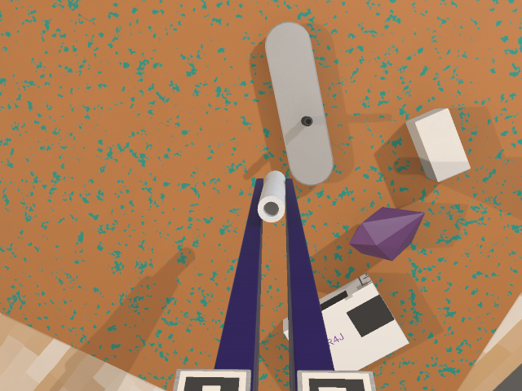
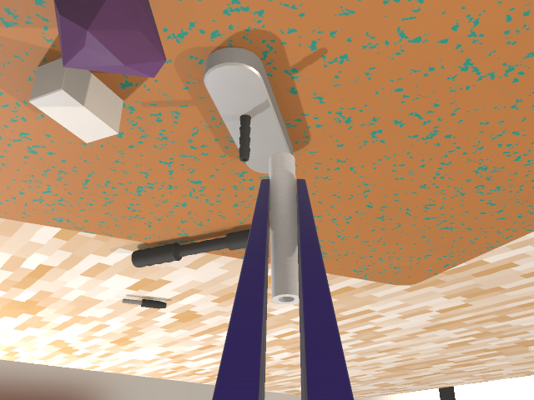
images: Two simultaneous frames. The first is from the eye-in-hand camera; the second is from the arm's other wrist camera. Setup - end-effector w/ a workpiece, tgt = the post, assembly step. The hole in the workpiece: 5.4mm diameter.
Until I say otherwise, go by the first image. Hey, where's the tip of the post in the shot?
(308, 121)
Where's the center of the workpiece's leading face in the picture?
(275, 180)
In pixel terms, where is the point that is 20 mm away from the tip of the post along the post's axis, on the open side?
(311, 122)
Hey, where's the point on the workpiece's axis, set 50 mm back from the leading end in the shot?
(271, 206)
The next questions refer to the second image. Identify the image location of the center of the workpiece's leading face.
(281, 158)
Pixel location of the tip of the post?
(244, 159)
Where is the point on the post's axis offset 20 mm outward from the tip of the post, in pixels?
(243, 201)
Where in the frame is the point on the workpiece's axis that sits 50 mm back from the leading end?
(286, 287)
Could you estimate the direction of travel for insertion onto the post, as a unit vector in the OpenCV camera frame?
[0.00, -0.89, 0.46]
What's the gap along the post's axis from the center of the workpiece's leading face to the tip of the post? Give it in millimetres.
16.2 mm
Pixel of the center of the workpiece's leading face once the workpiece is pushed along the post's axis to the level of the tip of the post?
(281, 122)
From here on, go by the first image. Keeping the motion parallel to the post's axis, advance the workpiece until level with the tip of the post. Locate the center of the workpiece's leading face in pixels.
(275, 175)
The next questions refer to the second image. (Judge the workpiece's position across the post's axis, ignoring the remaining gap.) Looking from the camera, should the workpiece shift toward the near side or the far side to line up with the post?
Far side
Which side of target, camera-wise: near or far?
Near.
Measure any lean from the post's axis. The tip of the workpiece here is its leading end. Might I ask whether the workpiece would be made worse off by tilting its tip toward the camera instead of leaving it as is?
No
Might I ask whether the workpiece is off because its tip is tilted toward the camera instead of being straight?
No
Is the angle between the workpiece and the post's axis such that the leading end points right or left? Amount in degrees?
left, 1.0 deg
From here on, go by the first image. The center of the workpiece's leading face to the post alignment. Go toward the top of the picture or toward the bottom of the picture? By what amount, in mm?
up, 26.9 mm
